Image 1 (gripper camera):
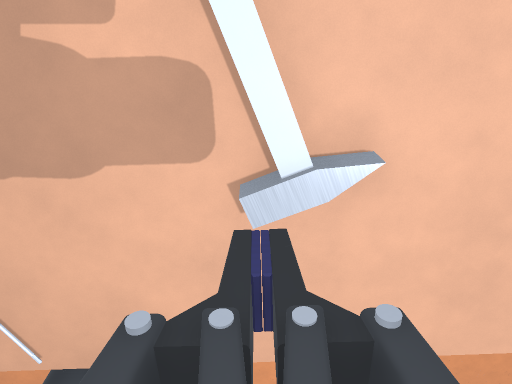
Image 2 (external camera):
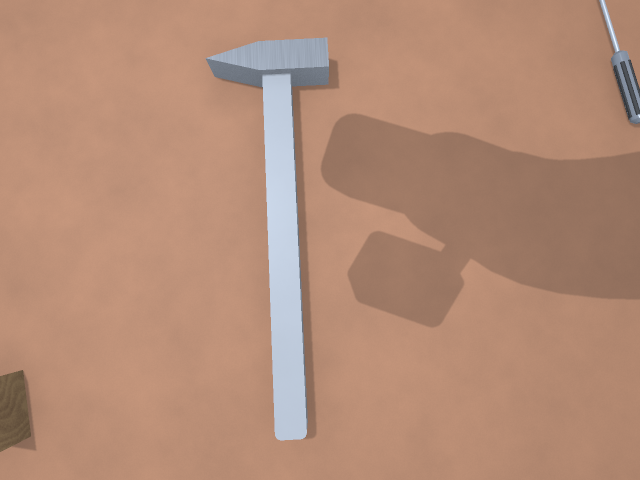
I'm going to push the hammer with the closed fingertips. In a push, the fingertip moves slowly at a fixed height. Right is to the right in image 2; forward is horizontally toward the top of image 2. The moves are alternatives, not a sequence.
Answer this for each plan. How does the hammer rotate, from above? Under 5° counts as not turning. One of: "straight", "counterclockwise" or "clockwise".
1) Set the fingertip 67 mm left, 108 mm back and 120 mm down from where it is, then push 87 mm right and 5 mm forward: counterclockwise
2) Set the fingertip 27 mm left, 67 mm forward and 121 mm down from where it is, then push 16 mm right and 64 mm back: straight
